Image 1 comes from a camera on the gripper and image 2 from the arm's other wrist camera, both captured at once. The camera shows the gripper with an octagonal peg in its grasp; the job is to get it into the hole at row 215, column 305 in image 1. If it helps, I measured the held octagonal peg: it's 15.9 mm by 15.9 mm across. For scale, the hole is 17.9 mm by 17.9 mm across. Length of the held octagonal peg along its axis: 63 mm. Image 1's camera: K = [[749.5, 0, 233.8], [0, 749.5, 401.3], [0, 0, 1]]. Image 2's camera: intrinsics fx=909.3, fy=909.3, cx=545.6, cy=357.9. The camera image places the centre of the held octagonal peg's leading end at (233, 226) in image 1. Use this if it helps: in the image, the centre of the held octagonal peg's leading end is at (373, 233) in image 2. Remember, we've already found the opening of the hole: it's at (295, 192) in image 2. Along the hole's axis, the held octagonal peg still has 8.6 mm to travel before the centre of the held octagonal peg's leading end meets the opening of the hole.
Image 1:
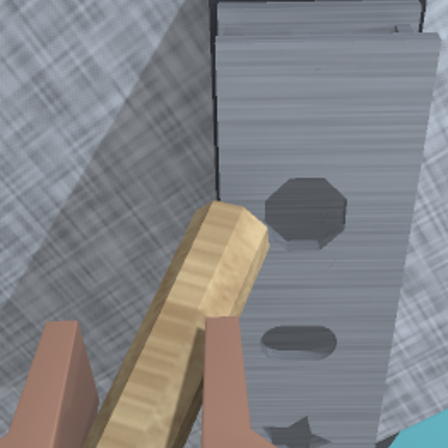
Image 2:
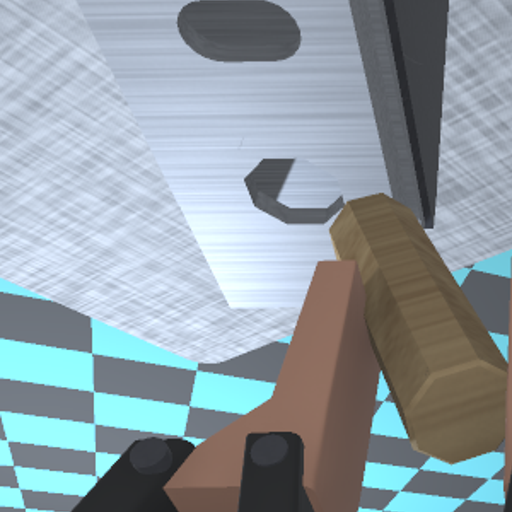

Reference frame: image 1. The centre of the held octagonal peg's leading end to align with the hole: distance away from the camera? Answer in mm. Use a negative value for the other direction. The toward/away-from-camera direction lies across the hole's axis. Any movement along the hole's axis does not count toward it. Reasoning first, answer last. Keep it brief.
Image 1: tip at (233, 226), hole at (305, 215)
Image 2: tip at (373, 233), hole at (295, 192)
Let g be the gap along the axis, d the offset away from image 1's camera, and s the offset to the right in image 1
s ≈ -15.5 mm
In image 1 it looks -0.1 mm out along the axis: 0.5 g + 0.86 d + 0.08 s = -0.1
In image 2 it looks 3.9 mm out along the axis: 0.74 g - 0.61 d + 0.3 s = 3.9
Solving: g = 8.5 mm, d = -3.6 mm
Final answer: 3.6
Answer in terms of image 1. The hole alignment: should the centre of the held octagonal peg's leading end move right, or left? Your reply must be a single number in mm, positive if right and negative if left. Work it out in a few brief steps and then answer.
Tip at (233, 226), hole at (305, 215)
Gap along the axis ≈ 8.6 mm
Pushed straight in, it lands at (234, 206)
Its miss has a component of 70.5 px left
Scale that way ≈ 4.56 px/mm
Offset = 70.5 / 4.56 = 15.5 mm
Final answer: 15.5
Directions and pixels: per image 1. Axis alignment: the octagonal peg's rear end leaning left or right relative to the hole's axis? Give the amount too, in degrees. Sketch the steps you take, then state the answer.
Tip at (233, 226)
50 mm back along its center line: (139, 435)
If it were straight, that would be at (232, 386)
The difference has a component of 108.6 px left
At about 5.7 px/mm, that's 108.6 / 5.7 = 19.1 mm
Its rear end leans asin(19.1 / 50) = 22° that way, so its tip points right
Final answer: Left, 22°
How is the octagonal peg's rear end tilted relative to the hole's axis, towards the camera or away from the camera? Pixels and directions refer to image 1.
Away
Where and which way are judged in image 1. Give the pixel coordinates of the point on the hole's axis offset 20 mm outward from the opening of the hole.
(311, 266)
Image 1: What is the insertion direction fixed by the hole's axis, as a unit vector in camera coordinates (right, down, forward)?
[0.00, -0.69, 0.72]
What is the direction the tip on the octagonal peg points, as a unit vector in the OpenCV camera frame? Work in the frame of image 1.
[0.35, -0.86, 0.36]
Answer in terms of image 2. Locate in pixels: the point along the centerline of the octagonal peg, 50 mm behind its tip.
(440, 366)
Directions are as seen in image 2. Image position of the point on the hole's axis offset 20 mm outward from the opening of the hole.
(278, 272)
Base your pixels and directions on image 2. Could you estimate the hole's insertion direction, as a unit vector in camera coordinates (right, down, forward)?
[0.00, -0.83, 0.56]
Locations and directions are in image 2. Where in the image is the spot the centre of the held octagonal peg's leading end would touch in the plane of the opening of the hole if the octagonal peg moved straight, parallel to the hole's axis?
(377, 201)
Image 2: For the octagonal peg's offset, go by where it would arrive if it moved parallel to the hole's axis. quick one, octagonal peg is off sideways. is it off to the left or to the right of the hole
to the right
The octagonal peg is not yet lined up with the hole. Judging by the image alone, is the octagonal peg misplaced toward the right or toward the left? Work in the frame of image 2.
Toward the right
